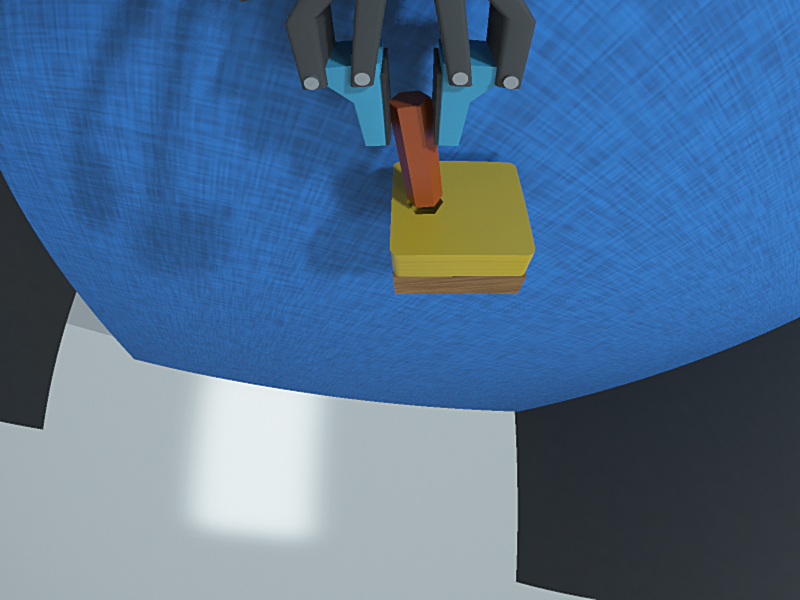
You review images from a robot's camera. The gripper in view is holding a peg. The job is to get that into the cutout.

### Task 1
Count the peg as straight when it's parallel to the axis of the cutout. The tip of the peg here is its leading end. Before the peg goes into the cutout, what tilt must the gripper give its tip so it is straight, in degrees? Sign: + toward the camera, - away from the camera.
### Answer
-6°
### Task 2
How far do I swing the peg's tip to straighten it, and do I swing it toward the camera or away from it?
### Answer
6°, away from the camera
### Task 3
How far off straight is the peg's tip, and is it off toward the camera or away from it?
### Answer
6°, toward the camera
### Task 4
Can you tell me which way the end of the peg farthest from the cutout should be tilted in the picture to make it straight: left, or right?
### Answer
Right
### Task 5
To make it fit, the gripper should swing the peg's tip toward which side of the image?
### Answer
Left
